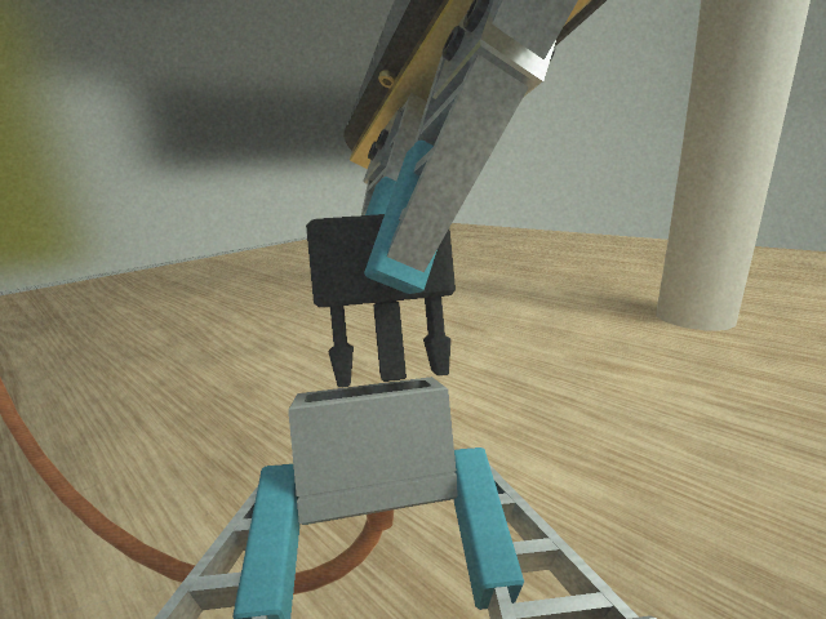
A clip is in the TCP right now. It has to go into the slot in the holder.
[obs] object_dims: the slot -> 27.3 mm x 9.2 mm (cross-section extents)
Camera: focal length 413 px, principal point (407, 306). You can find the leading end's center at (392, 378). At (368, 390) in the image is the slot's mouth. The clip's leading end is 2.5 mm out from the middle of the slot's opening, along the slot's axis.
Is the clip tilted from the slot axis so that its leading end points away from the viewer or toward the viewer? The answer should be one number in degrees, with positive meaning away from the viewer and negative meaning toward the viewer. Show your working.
If it were straight, the clip would be seen about 80° from end-on
It's seen about 80° from end-on
Its tail end leans 80 - 80 = 0°
Final answer: 0

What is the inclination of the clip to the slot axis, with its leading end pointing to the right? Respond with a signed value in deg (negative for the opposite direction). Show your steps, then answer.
Leading end at (392, 378)
30 mm back along its center line: (379, 240)
If it were straight, that would be at (379, 240)
The difference has a component of 0.0 px to the left
At about 4.61 px/mm, that's 0.0 / 4.61 = 0.0 mm
Its tail end leans asin(0.0 / 30) = 0° that way
Final answer: 0

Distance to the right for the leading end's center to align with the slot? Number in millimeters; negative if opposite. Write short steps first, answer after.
Leading end at (392, 378), slot at (368, 390)
Gap along the axis ≈ 2.5 mm
Pushed straight in, it lands at (393, 389)
Its miss has a component of 25.7 px to the right
Scale that way ≈ 4.57 px/mm
Offset = 25.7 / 4.57 = 5.6 mm
Final answer: -5.6

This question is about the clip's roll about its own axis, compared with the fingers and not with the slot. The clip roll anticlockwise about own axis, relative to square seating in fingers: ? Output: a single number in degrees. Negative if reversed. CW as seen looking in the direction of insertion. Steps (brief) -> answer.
Across its leading end, its midline runs from (338, 384) to (445, 371)
Square in the fingers, that would run from (339, 386) to (441, 370)
So it's rolled about 15° clockwise
Final answer: -15

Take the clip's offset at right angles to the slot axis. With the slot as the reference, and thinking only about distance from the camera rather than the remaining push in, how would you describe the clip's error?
Closer to the camera than the target

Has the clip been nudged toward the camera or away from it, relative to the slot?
Toward it

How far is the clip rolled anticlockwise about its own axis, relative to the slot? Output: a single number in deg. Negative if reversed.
-2

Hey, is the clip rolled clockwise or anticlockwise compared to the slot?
clockwise
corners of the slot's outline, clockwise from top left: (307, 394), (424, 379), (432, 386), (303, 403)
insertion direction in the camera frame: [0.10, 1.00, 0.00]
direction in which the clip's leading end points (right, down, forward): [0.10, 1.00, 0.00]
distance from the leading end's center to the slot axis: 6.0 mm
